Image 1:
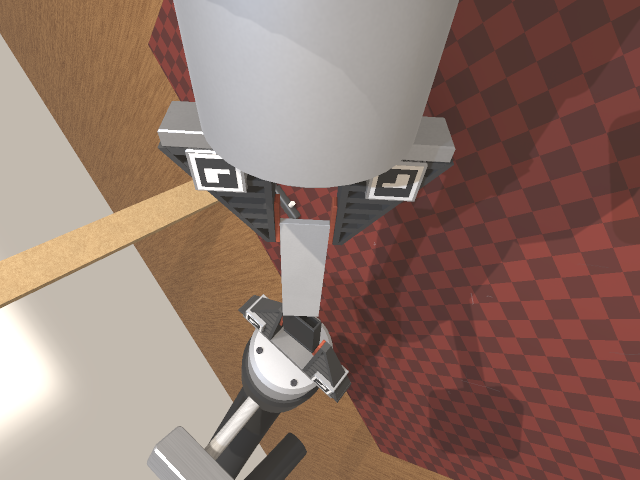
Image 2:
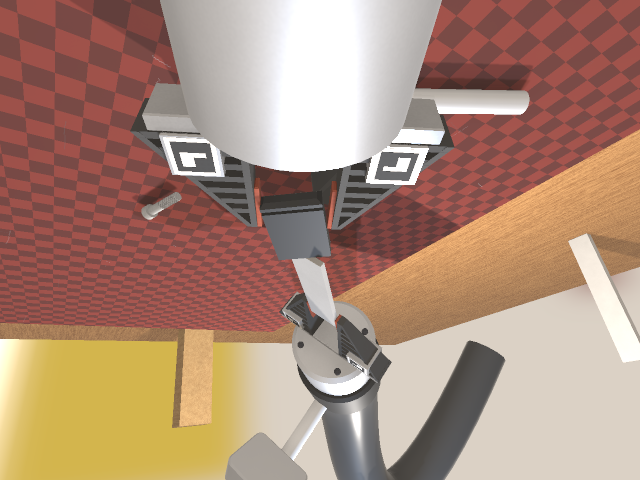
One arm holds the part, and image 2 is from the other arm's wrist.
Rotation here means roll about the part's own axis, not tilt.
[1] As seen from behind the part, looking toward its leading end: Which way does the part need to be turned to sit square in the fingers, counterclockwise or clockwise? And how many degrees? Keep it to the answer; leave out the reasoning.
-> 0.0°

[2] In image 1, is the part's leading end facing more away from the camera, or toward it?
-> Away
